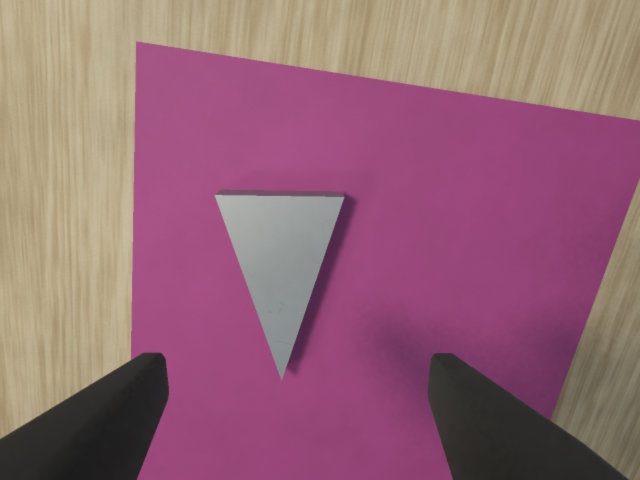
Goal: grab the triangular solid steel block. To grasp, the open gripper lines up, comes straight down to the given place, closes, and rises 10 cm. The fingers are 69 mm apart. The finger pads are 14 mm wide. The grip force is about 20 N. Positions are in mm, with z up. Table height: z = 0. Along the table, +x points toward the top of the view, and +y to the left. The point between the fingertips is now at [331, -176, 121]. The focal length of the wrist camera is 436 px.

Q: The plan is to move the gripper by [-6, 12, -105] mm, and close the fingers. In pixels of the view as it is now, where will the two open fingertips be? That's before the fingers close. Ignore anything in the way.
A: [212, 259] and [351, 260]

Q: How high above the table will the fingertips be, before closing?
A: 16 mm

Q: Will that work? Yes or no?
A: No
